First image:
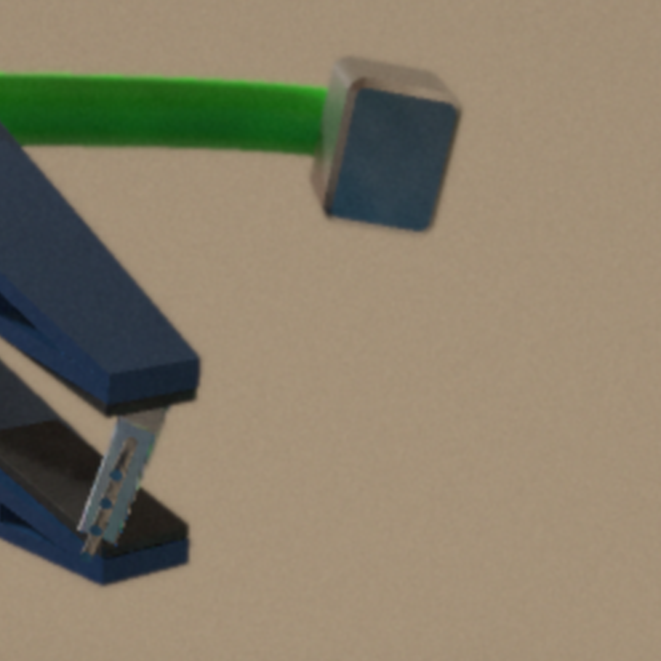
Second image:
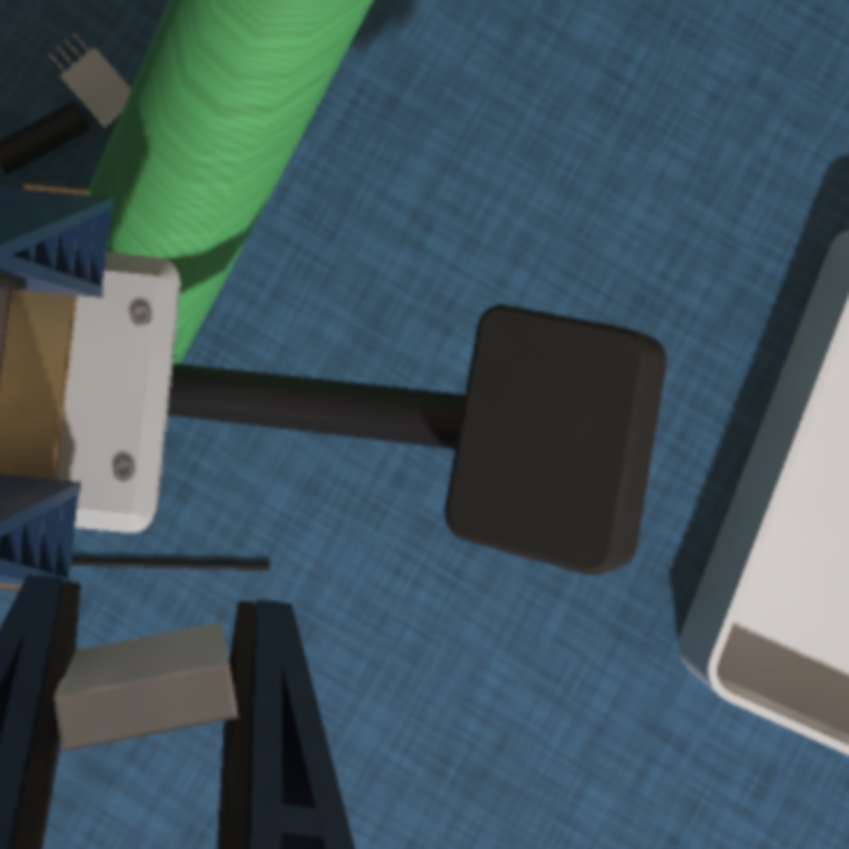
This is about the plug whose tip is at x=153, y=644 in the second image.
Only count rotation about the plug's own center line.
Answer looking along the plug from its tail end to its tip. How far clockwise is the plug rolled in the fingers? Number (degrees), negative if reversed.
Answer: -16
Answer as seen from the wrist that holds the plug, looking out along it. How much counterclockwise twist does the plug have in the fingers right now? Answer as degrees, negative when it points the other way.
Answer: +16
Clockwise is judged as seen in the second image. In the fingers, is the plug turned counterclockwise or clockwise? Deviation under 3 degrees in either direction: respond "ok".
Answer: counterclockwise
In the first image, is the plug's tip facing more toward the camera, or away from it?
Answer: toward
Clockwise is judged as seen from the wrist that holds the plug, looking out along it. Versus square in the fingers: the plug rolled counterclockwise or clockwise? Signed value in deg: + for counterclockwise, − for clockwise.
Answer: +16
